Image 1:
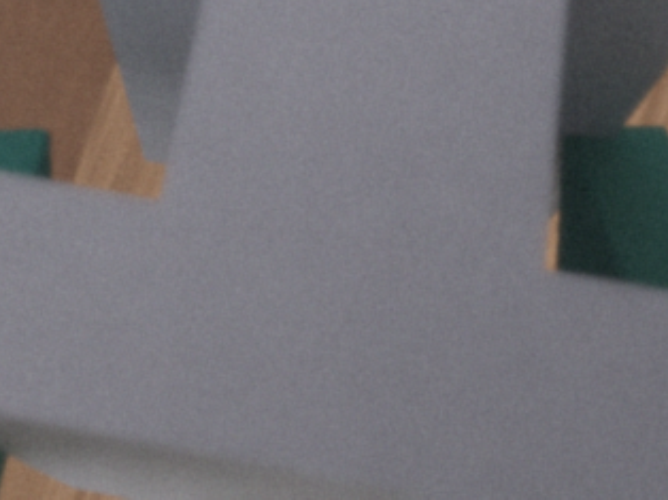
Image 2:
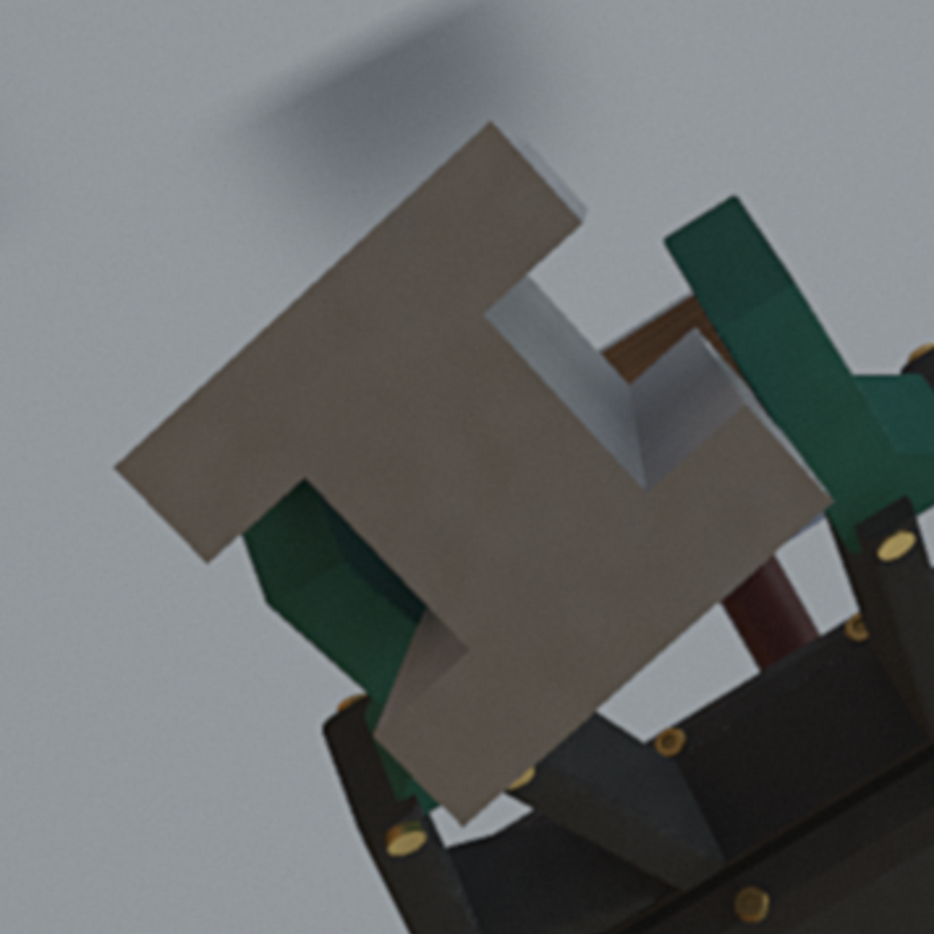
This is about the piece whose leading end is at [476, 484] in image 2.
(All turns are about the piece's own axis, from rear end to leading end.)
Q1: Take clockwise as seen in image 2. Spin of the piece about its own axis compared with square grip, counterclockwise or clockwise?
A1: Counterclockwise
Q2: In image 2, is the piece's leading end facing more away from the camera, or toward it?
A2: Toward
